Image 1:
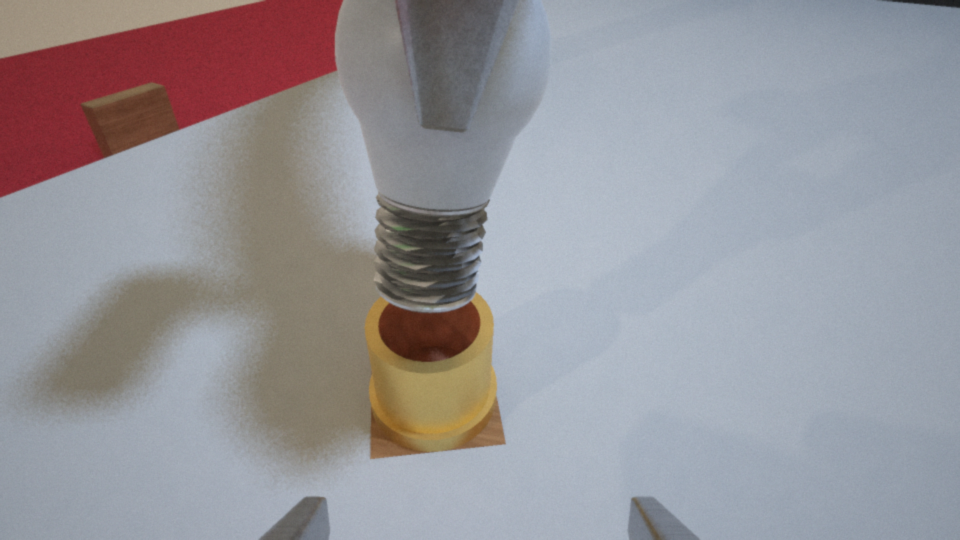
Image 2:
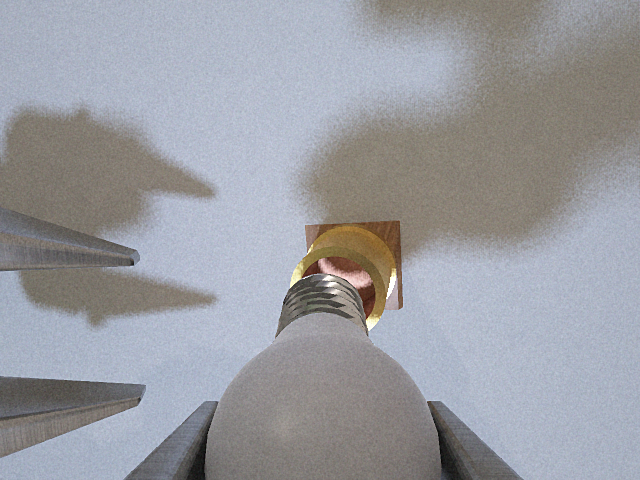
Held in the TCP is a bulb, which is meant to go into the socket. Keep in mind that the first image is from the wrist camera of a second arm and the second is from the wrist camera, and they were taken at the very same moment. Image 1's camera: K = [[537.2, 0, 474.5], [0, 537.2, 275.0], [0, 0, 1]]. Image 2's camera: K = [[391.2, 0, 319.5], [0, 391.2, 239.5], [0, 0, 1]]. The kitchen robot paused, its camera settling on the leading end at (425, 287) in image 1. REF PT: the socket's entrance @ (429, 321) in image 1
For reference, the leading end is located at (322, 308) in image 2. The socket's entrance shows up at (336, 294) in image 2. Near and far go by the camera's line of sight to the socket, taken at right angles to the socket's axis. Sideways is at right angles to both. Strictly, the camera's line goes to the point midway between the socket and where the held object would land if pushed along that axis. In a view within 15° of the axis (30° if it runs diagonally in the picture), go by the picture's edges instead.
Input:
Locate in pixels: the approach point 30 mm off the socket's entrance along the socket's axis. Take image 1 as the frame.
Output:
(424, 233)
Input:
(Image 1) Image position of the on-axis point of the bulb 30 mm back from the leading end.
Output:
(435, 170)
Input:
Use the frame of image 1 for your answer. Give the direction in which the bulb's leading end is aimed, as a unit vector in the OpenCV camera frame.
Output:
[-0.11, 0.87, 0.47]
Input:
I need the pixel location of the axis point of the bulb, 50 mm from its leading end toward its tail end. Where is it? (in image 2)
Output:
(322, 433)
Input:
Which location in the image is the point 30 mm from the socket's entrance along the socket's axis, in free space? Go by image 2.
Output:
(315, 331)
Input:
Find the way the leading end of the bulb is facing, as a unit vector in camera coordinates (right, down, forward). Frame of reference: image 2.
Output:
[0.00, -0.33, 0.95]
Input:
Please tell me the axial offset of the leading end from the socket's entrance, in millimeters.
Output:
14.5 mm
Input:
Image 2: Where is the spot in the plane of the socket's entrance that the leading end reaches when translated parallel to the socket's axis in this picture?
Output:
(331, 292)
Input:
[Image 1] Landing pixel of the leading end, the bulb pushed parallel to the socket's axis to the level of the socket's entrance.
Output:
(428, 326)
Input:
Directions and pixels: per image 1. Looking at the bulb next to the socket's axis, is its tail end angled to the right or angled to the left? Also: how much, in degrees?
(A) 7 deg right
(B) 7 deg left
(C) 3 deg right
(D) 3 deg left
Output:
A
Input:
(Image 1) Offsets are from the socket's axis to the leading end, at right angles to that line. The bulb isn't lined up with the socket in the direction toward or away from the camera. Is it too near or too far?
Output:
Too near
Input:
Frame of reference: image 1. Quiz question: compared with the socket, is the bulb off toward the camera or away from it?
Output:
Toward it
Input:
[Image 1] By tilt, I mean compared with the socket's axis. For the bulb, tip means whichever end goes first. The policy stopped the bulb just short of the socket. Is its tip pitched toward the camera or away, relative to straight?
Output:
Its tip is pitched toward the camera.
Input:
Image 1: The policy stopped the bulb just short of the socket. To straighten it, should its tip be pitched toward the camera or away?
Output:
Its tip should be pitched away from the camera.
